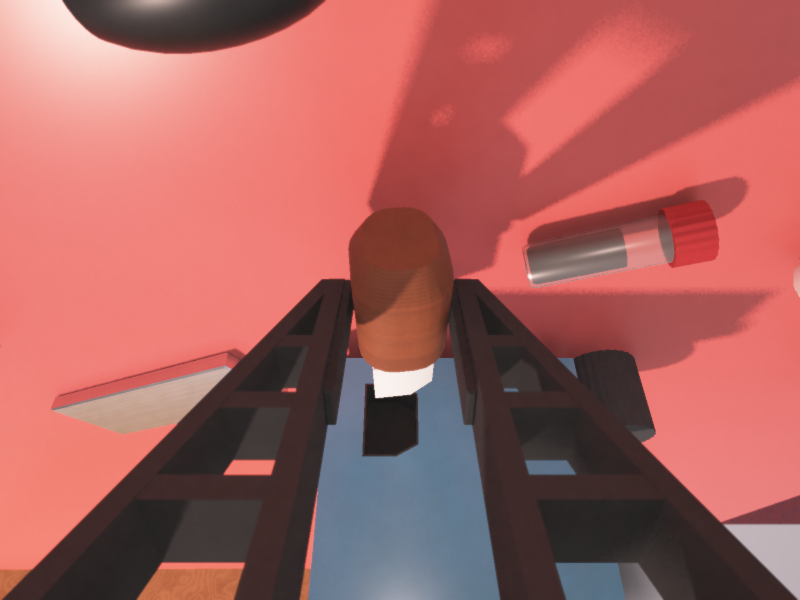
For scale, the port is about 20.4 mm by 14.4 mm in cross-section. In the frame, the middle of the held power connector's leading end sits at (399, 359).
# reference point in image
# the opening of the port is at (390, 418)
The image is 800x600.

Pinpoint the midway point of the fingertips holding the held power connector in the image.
(400, 293)
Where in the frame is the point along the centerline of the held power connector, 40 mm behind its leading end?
(399, 248)
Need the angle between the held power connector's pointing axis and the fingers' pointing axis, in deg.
67.9°
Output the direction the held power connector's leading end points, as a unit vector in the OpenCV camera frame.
[0.00, 0.60, 0.80]
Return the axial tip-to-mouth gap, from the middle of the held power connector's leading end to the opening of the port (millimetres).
25.9 mm
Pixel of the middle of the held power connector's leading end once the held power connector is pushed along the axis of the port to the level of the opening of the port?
(400, 399)
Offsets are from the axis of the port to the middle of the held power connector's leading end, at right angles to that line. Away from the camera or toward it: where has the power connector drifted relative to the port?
Away from it
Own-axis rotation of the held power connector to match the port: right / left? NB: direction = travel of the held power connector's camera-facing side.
left
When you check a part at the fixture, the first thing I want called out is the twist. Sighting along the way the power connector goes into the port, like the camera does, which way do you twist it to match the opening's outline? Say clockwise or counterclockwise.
clockwise
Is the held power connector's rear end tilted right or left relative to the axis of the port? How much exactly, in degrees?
right, 0.1°
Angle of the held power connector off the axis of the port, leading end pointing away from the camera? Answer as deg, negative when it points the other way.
-3.6
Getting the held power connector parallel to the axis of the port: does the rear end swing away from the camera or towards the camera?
towards
